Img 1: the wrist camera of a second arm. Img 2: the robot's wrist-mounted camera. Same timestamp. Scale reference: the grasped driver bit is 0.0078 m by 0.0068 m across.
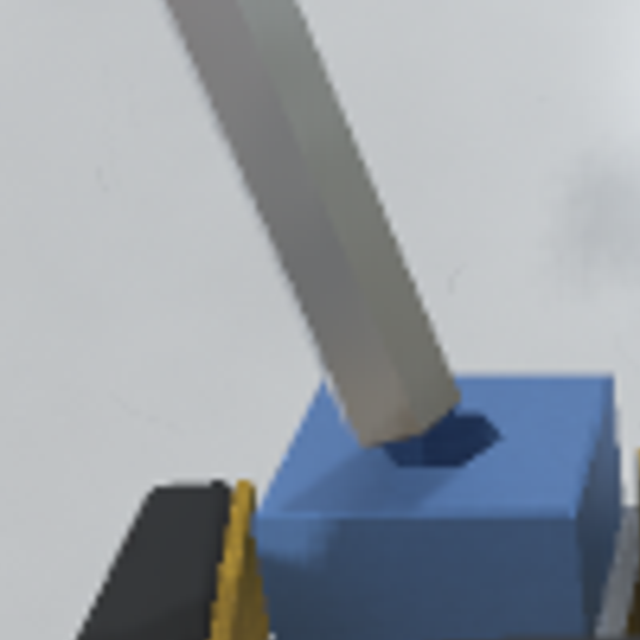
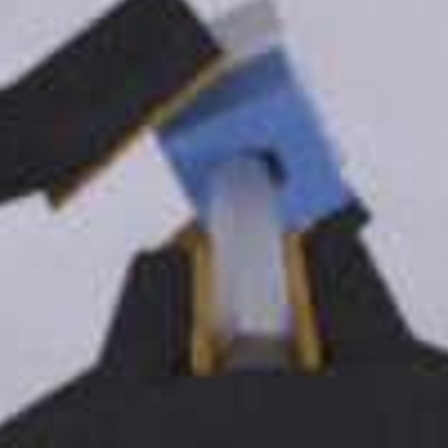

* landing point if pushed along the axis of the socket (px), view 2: (239, 171)

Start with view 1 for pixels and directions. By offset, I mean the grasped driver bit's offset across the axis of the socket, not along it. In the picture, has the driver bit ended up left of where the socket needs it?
Yes

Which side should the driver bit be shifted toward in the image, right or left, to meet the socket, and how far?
Right, 1.9 mm
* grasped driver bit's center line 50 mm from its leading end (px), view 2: (254, 333)
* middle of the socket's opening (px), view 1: (439, 438)

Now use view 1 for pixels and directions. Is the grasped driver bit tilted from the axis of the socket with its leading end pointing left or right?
right

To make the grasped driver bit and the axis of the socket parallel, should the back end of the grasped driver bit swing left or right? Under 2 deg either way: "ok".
right

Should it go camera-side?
No.

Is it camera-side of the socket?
Yes.
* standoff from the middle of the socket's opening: 2.2 mm
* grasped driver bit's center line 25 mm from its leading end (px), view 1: (246, 46)

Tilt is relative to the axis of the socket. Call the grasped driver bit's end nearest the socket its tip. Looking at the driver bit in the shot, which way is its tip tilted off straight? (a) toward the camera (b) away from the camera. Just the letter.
a

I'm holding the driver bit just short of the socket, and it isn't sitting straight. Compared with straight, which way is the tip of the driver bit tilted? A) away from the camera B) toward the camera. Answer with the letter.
B
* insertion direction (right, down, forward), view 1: [0.08, 0.89, 0.45]
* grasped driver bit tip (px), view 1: (406, 420)
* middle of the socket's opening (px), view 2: (256, 174)
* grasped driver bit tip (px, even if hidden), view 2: (241, 180)
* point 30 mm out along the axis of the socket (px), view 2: (295, 312)
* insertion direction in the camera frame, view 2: [-0.15, -0.48, 0.86]
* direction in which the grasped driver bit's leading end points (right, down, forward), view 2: [-0.05, -0.26, 0.96]
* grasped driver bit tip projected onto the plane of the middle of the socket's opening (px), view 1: (410, 452)

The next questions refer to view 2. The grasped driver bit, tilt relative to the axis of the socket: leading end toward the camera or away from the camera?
away
